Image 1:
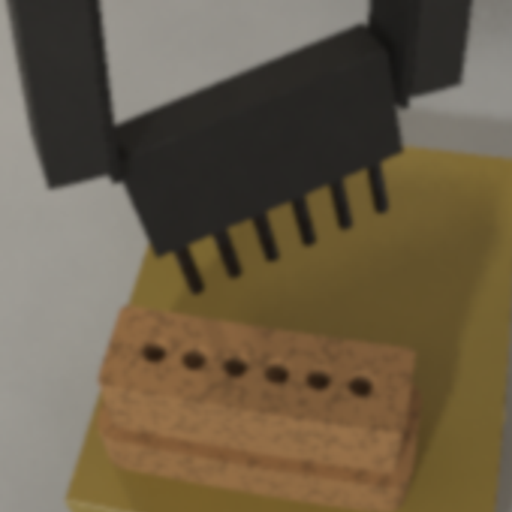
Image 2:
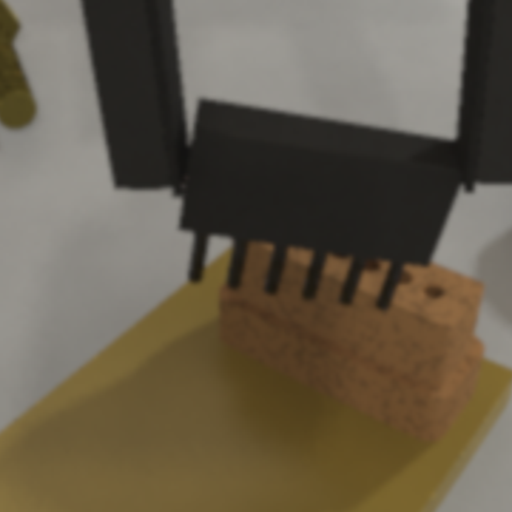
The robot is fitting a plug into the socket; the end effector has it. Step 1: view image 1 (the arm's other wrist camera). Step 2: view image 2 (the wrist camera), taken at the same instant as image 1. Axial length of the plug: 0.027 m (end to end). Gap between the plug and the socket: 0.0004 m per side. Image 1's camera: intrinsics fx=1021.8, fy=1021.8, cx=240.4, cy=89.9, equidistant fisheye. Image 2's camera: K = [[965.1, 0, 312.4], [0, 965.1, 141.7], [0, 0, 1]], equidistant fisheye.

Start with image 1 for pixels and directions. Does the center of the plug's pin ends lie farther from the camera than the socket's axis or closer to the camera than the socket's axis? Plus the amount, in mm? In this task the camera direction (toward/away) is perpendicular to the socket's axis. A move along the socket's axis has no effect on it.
Farther, 15.1 mm
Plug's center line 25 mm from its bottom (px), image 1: (247, 104)
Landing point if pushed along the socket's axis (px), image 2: (288, 311)

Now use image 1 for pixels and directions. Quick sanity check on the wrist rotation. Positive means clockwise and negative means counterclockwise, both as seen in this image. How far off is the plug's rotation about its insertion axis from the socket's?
-33°
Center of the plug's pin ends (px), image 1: (290, 248)

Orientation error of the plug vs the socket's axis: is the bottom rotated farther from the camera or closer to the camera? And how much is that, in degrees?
Closer, 4°

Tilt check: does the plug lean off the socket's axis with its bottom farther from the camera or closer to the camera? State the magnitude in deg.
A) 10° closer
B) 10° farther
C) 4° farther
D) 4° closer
D

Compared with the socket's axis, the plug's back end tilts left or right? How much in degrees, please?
Left, 10°
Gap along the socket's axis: 3.4 mm
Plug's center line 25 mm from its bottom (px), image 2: (328, 148)
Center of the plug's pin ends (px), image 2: (289, 292)
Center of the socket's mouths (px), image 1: (256, 368)

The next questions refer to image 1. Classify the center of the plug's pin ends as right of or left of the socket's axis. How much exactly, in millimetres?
Right, 4.8 mm
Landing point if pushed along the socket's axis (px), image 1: (291, 263)
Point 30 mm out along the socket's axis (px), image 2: (374, 74)
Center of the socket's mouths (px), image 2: (355, 257)
